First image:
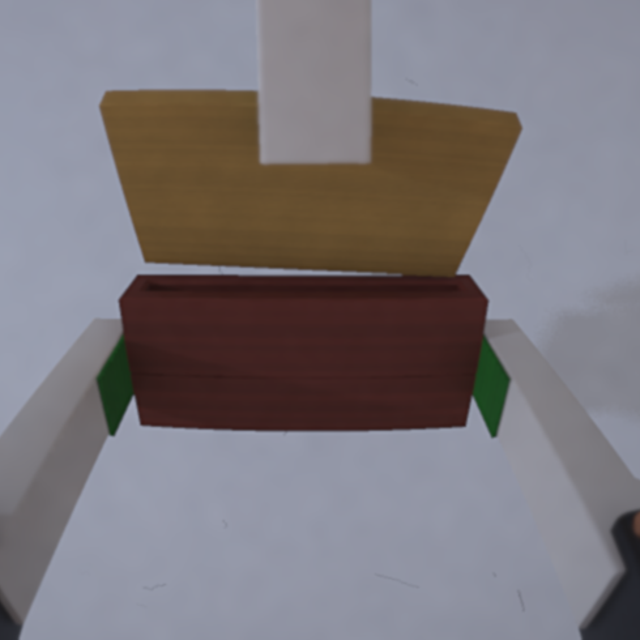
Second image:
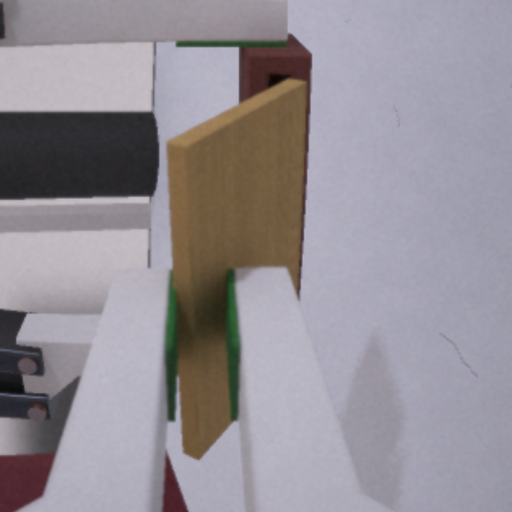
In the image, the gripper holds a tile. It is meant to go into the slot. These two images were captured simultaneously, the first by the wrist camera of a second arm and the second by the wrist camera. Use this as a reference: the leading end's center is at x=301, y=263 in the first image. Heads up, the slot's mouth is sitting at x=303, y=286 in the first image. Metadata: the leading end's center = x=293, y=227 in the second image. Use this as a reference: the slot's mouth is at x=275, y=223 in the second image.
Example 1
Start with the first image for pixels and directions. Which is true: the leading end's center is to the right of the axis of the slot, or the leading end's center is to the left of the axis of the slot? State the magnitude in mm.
left, 0.5 mm
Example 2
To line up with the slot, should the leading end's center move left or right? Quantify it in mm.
right, 0.5 mm
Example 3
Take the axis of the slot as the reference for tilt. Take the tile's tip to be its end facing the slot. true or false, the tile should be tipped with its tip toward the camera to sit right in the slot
true
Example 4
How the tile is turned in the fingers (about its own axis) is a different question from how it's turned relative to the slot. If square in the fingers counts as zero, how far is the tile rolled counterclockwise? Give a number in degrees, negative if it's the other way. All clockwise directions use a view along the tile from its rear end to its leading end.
1
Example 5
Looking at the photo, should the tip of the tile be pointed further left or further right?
It should be pointed further right.
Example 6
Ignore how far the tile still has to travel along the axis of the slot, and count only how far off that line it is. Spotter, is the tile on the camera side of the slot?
No
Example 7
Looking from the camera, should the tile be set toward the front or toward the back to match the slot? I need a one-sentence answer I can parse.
It should be set toward the front.
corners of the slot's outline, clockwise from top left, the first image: x=149, y=280, x=458, y=281, x=463, y=289, x=143, y=289
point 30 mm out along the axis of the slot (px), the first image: x=303, y=114
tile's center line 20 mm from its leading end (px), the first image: x=307, y=185
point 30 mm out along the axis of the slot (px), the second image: x=296, y=305
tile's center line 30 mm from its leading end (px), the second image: x=206, y=306
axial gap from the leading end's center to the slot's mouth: 3.2 mm
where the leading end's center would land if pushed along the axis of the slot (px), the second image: x=291, y=220
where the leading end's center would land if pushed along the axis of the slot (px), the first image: x=301, y=279
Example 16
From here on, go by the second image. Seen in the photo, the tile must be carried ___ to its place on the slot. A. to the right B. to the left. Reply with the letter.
B
